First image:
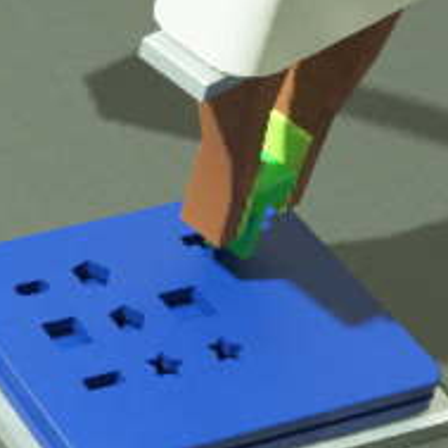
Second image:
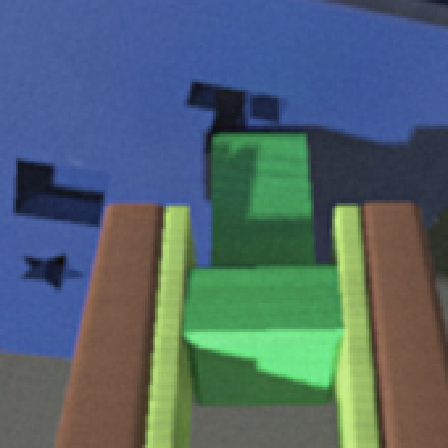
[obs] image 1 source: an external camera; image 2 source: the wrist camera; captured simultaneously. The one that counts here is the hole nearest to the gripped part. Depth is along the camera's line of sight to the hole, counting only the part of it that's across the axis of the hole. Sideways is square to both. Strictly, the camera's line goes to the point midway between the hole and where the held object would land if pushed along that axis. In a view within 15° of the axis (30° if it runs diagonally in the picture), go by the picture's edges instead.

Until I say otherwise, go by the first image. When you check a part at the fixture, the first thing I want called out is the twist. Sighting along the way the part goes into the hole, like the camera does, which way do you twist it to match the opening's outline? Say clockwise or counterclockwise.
clockwise
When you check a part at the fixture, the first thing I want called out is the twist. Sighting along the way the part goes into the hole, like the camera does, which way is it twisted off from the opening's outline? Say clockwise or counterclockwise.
counterclockwise
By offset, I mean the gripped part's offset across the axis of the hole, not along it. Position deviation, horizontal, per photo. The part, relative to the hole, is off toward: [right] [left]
Right
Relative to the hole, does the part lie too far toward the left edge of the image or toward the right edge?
It lies too far toward the right edge.
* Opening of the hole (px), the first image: (208, 246)
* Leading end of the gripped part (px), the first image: (232, 246)
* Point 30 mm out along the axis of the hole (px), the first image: (232, 159)
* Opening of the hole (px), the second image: (229, 124)
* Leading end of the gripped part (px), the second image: (259, 166)
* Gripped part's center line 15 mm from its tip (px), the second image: (261, 270)
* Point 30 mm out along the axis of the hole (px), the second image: (226, 353)
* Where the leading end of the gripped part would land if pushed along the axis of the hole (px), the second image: (259, 153)
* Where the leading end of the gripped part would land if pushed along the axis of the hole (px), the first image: (231, 252)
